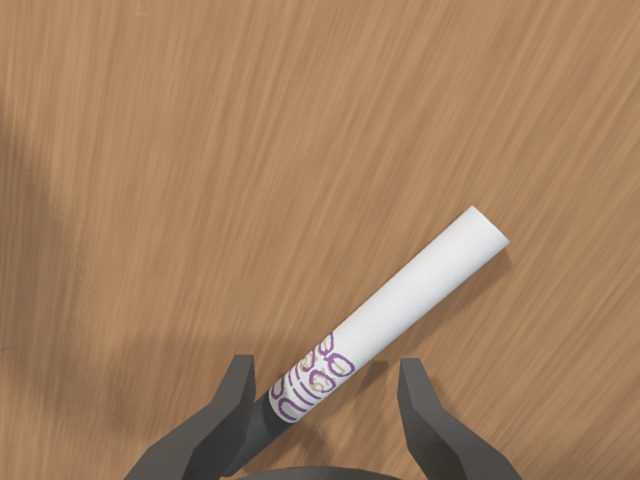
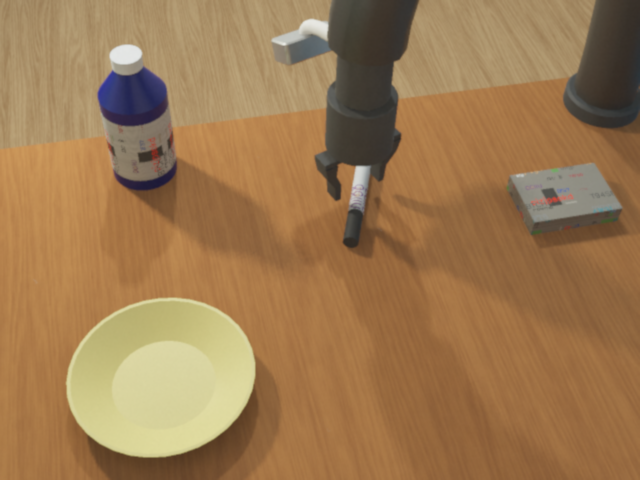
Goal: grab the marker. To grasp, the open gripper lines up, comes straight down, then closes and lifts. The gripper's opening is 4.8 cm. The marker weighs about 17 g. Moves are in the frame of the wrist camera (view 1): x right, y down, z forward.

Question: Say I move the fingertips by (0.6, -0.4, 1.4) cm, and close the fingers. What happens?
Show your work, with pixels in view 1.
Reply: Open fingertips: (278, 350) and (407, 353)
Their height above the table: 0.6 cm
Way in: clear.
The fingers overlap it by 1.1 cm from their tips.
Width at the pads: 3.4 cm
Once gripped, the pads press on it head-on.
Weight: about 17 g
Center of mass: (337, 357), 0.1 cm horizontally from the middle of where it's gripped
The pads can hold that.
Answer: It's held firmly, and lifts cleanly.
